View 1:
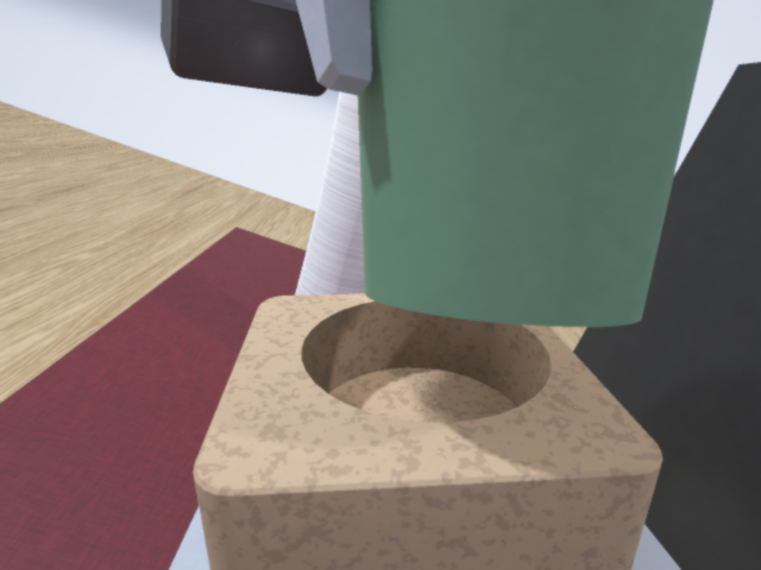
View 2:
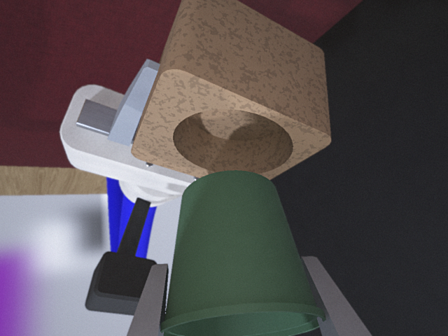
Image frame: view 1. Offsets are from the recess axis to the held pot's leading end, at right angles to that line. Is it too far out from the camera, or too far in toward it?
Too far in toward the camera, 12.1 mm.
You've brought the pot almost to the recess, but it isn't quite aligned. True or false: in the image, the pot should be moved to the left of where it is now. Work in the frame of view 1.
True
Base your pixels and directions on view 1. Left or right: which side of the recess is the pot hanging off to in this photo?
right
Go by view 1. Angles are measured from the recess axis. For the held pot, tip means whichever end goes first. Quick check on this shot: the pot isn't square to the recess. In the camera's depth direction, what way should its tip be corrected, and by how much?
Away from the camera, 15.4°
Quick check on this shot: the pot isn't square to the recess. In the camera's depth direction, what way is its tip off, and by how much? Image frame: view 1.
Toward the camera, 15.4°
